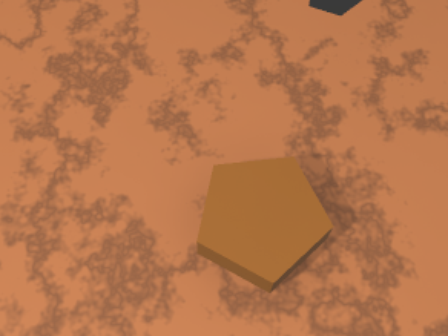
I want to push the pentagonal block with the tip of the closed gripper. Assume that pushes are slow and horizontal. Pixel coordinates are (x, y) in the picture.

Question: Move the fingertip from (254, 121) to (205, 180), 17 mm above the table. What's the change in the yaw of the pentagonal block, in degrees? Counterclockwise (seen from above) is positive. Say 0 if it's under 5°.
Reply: 26
